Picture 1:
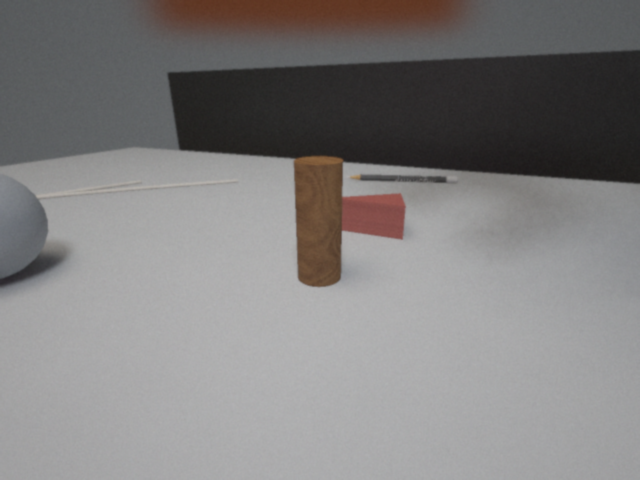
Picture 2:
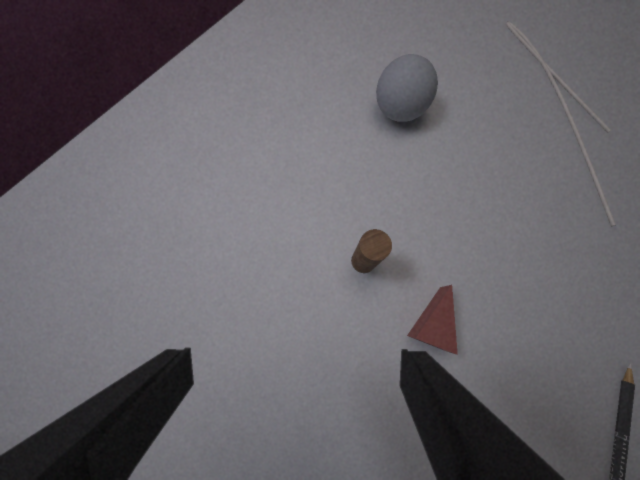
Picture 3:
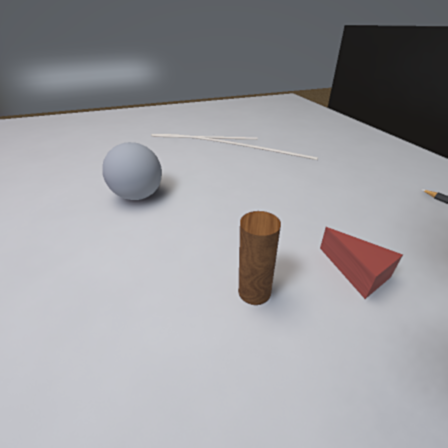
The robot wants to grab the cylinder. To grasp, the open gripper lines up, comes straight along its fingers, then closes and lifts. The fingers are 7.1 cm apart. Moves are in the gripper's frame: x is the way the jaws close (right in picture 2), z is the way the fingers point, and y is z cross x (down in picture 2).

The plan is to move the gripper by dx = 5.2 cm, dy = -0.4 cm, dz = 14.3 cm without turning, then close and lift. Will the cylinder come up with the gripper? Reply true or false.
true

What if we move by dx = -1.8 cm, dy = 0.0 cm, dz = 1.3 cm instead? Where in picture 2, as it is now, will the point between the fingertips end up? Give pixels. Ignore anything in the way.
(253, 344)

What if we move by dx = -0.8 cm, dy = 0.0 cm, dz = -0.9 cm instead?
(268, 383)
